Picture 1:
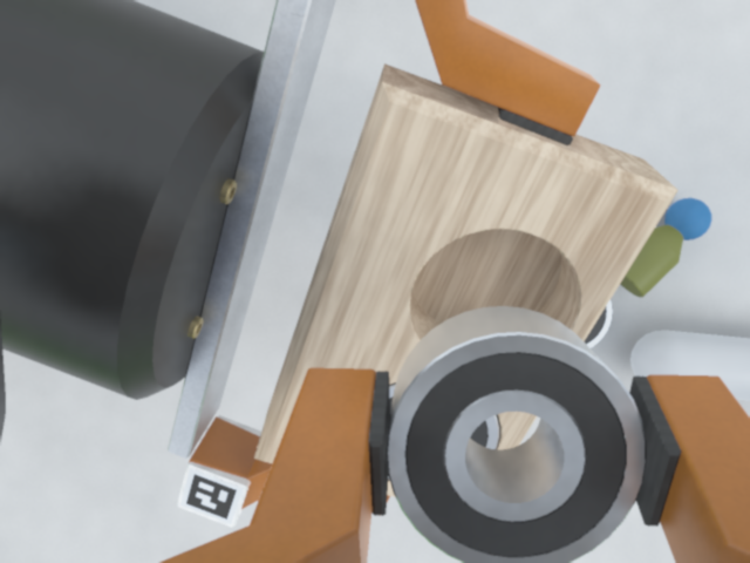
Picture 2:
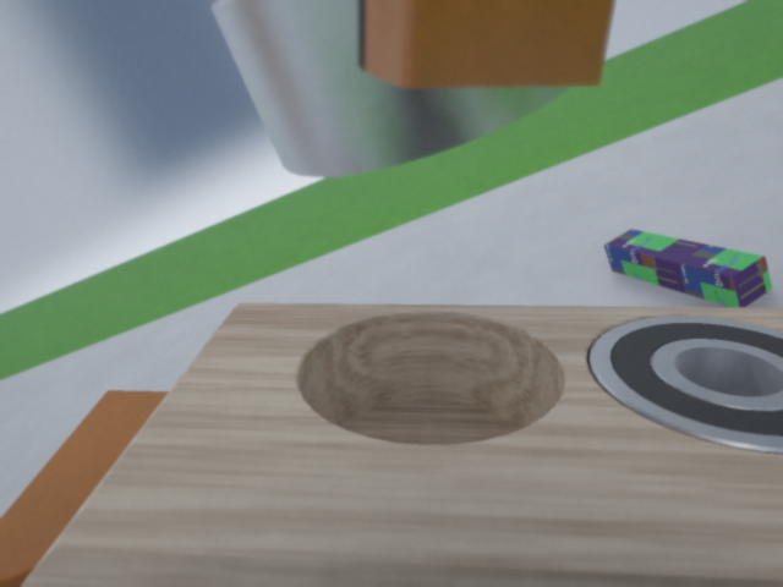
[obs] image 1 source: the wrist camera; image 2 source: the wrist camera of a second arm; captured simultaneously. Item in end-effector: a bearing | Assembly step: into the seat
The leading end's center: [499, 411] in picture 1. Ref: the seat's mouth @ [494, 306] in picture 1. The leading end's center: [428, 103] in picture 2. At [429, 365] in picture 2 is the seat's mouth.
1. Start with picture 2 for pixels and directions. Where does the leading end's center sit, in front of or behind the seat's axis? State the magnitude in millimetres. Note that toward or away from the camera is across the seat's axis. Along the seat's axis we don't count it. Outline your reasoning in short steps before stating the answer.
Picture 2: leading end at [428, 103], seat at [429, 365]
Picture 1: leading end at [499, 411], seat at [494, 306]
Let g be the gap along the axis, d the offset away from picture 2's camera, and s the offset to the right in picture 2
s ≈ -0.1 mm
In picture 2 it looks 27.4 mm out along the axis: 0.88 g + 0.48 d = 27.4
In picture 1 it looks -3.1 mm across the axis (right is positive): 0.82 d - 0.57 s = -3.1
Solving: g = 33.2 mm, d = -3.8 mm
Answer: 3.8 mm in front
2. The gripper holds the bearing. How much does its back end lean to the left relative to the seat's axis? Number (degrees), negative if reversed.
+17
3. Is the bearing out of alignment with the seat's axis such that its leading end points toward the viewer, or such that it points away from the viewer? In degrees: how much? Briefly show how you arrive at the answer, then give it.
If it were straight, the bearing would be seen about 84° from end-on
It's seen about 76° from end-on
Its back end leans 84 - 76 = 8° toward the viewer, so its leading end points away from the viewer
Answer: 8 degrees away
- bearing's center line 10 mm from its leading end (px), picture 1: [508, 438]
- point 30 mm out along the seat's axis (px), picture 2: [429, 130]
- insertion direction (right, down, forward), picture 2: [0.02, 0.92, 0.38]
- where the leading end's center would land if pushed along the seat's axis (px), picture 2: [429, 380]
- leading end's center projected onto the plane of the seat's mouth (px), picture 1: [476, 301]
